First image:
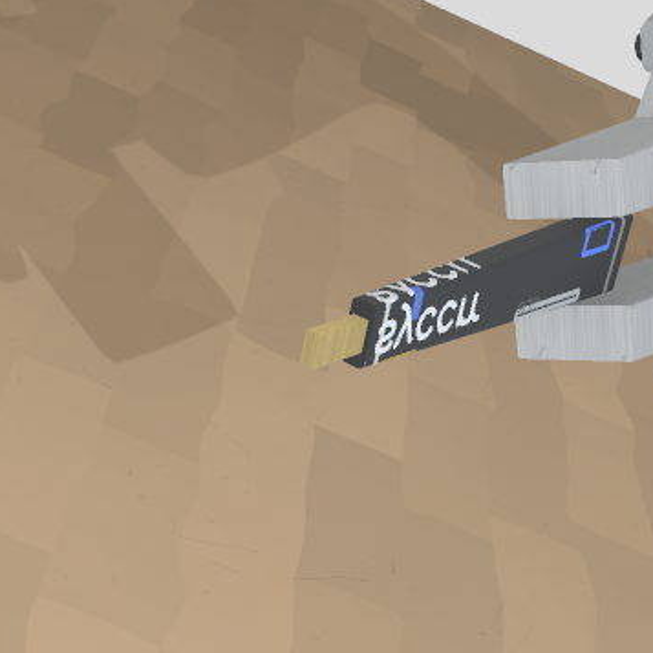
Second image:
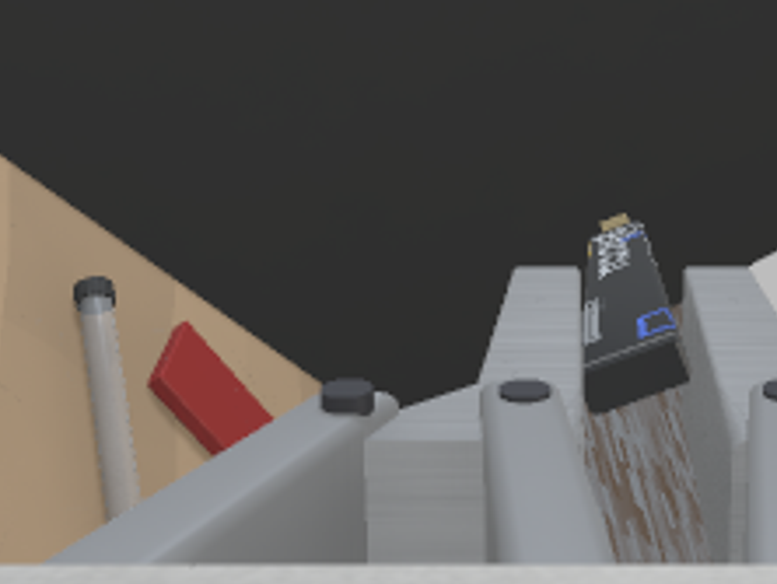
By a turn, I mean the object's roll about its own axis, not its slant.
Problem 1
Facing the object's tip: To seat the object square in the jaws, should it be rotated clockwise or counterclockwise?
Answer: Counterclockwise
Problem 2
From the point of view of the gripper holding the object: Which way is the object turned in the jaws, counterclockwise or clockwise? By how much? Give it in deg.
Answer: Counterclockwise, 21.4°
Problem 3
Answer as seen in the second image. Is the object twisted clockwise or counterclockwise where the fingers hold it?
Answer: Counterclockwise
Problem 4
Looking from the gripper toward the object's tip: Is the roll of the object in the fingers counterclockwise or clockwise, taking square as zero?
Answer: Counterclockwise
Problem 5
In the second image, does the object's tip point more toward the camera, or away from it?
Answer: Away
